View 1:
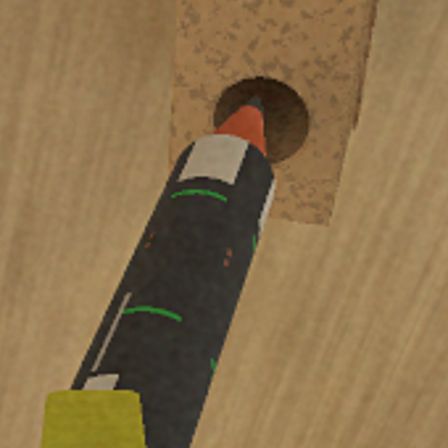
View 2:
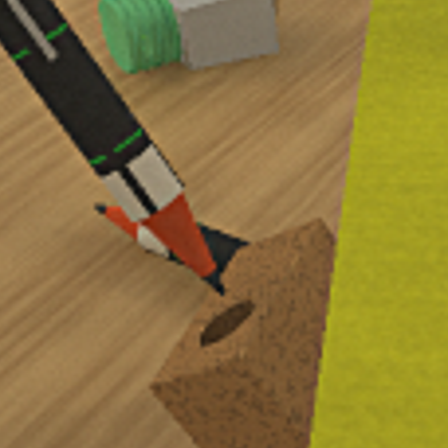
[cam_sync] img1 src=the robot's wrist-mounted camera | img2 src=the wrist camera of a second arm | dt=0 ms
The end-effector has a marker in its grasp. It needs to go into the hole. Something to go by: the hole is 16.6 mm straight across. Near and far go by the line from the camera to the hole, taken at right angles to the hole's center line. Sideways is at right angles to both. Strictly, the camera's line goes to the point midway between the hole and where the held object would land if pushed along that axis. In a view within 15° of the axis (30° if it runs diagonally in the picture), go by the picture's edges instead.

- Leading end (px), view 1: [256, 100]
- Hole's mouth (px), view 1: [260, 123]
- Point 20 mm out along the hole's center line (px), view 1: [240, 183]
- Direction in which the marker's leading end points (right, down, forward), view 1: [0.28, -0.61, 0.74]
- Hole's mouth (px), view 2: [225, 320]
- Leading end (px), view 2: [224, 294]
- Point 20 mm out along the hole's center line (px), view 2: [178, 260]
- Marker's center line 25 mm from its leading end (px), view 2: [167, 216]
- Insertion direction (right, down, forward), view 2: [0.51, 0.78, 0.35]
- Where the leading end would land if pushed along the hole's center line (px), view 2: [233, 305]
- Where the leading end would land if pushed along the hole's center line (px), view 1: [260, 89]
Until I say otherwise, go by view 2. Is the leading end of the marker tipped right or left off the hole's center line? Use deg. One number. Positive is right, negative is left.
-1
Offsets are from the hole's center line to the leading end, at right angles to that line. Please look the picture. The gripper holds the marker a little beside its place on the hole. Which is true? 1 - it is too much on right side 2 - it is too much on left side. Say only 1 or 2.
1
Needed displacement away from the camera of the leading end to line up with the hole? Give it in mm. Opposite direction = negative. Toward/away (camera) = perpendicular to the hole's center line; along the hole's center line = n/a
-5
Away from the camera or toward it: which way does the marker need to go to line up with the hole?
toward
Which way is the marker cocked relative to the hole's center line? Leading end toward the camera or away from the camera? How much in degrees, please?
Toward, 2°
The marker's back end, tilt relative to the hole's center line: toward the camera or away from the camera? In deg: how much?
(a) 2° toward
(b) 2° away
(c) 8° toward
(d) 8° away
b
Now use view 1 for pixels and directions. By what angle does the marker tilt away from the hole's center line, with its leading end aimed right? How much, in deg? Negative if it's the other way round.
+1
